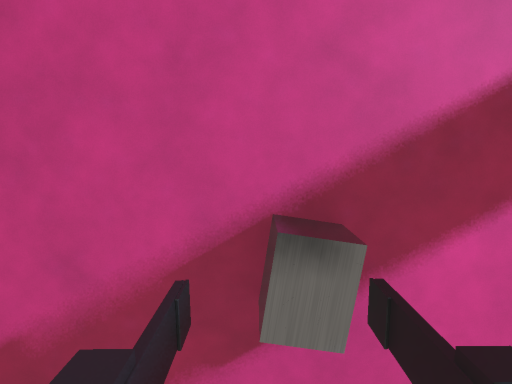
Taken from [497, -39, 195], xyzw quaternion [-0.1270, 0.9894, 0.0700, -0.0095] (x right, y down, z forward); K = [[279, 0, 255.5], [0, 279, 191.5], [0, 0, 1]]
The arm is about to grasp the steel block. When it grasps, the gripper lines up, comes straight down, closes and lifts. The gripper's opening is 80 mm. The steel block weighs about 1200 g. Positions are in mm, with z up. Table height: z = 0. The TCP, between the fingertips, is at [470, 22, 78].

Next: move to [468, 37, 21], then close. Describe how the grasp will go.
A finger hits the steel block on the way in.
